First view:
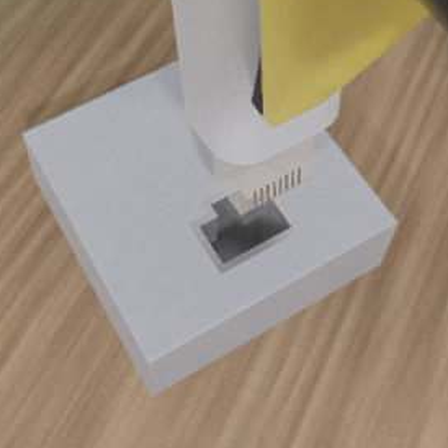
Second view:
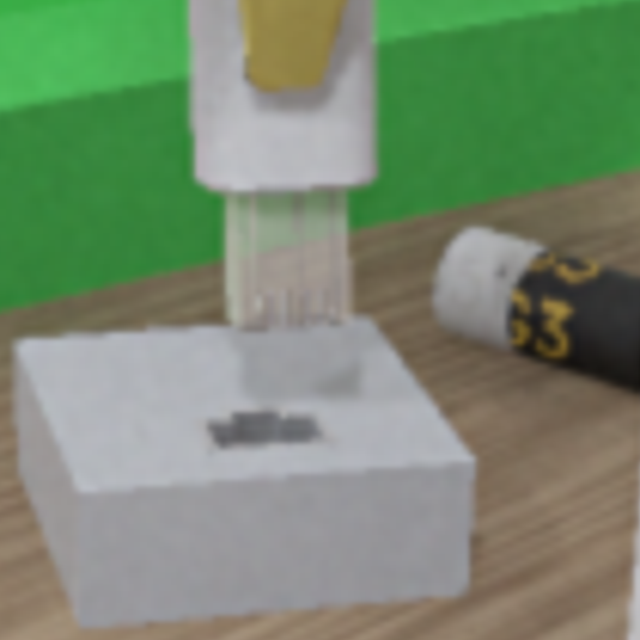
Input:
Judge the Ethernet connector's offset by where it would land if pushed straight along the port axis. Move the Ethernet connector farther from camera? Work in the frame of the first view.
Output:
No
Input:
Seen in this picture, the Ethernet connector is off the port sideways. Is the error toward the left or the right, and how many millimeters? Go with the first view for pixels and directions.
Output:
Toward the right, 1.7 mm
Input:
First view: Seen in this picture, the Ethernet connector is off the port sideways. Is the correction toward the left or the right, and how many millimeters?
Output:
Toward the left, 1.7 mm
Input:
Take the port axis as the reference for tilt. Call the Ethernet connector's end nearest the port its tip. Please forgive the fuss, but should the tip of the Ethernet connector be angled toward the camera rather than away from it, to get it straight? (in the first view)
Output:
No
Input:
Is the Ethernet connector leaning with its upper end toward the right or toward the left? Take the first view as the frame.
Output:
Its upper end is leaning toward the left.
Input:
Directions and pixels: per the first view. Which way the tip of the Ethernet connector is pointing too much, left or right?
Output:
It points too much to the right.
